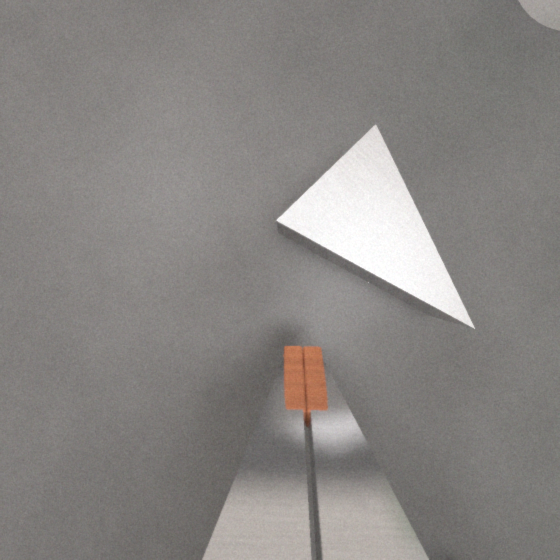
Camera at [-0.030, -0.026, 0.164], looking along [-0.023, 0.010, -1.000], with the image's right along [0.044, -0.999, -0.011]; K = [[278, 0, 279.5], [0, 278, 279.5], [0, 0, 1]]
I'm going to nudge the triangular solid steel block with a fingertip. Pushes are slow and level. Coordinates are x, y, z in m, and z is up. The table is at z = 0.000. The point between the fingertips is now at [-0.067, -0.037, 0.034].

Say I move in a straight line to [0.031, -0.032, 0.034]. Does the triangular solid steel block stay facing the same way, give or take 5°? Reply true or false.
false

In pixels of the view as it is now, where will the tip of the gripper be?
[301, 141]

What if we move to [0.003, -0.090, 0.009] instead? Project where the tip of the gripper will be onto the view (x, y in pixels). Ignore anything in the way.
[401, 220]
